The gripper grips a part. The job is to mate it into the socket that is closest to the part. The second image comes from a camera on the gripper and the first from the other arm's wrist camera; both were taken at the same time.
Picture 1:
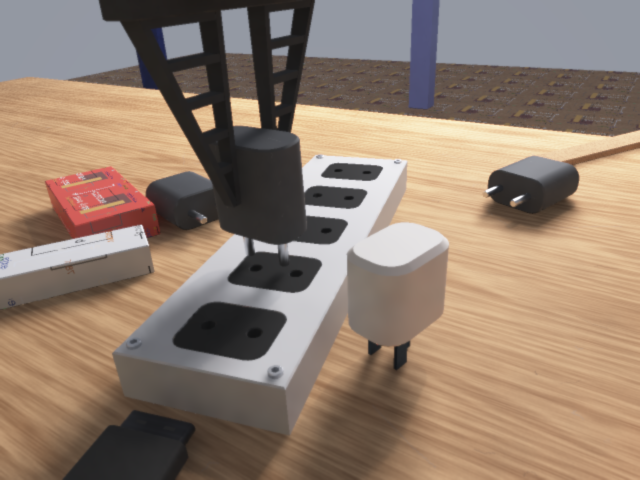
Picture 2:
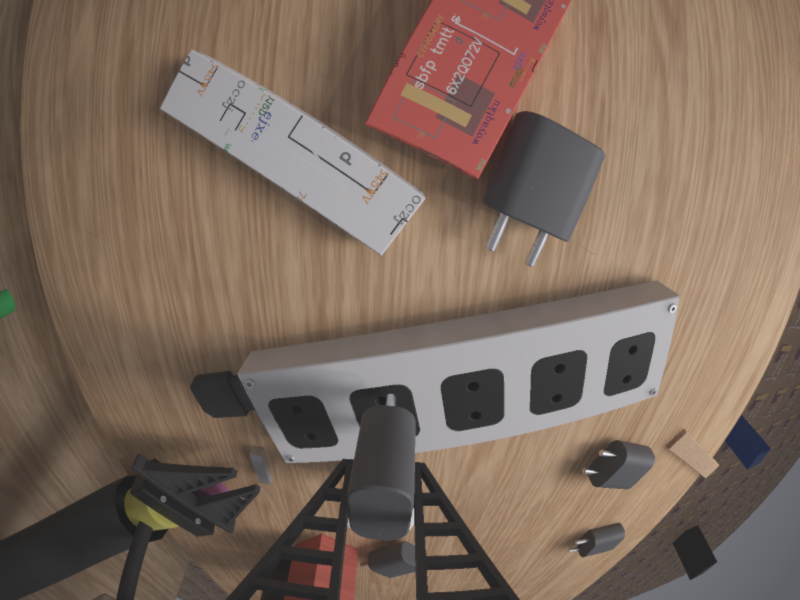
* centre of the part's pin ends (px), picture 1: [267, 259]
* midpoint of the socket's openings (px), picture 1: [275, 270]
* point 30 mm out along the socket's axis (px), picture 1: [269, 207]
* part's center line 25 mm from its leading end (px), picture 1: [260, 208]
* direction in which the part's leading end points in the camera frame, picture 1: [0.06, 0.86, 0.50]
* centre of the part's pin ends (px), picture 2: [390, 412]
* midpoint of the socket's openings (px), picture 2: [385, 415]
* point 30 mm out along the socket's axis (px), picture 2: [383, 464]
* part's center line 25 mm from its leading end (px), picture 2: [386, 453]
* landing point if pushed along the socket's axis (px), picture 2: [390, 407]
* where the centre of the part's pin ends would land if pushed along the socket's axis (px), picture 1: [267, 265]
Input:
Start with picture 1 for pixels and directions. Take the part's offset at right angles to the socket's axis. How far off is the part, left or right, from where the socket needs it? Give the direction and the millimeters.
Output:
3.1 mm left
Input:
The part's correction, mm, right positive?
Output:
3.1 mm
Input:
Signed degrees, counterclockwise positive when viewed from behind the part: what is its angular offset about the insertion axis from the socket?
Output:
-14.0
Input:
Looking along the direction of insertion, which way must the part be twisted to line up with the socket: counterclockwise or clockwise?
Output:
counterclockwise
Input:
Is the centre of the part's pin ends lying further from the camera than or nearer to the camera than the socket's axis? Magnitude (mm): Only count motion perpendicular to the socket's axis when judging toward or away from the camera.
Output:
5.1 mm further
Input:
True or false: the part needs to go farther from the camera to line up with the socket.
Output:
False
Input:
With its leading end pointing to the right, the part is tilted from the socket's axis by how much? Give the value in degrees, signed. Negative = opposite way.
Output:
1.3
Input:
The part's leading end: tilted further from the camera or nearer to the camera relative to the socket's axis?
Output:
further
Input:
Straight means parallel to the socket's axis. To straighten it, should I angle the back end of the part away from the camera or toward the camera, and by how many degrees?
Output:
Away from the camera, 2.4 degrees
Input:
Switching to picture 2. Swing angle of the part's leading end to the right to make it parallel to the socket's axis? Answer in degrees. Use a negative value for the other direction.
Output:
-2.7
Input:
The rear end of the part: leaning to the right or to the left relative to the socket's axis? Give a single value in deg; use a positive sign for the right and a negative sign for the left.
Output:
-2.7
